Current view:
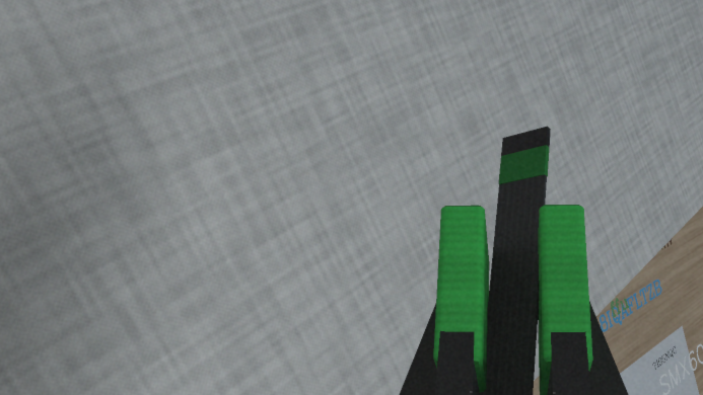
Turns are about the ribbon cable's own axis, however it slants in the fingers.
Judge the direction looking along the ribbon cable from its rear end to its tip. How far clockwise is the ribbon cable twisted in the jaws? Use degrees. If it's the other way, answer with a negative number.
-32
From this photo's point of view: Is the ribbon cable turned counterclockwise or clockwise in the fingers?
Counterclockwise
